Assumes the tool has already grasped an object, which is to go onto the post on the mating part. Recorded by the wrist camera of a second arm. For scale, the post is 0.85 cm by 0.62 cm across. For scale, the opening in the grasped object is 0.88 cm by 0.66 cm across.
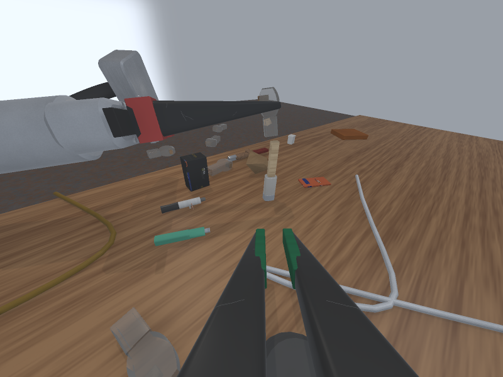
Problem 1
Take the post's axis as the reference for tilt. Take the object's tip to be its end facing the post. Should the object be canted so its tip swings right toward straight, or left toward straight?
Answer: Left
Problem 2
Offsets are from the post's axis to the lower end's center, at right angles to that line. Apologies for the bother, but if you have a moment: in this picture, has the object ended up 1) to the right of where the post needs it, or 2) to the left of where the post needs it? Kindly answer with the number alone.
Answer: 2
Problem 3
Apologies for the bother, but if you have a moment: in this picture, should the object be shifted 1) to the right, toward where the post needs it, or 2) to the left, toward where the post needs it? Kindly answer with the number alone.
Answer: 1
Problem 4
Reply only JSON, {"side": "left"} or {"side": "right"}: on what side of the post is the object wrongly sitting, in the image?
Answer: {"side": "left"}
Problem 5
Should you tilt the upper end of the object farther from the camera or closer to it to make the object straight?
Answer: closer
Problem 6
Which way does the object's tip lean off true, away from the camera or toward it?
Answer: Toward
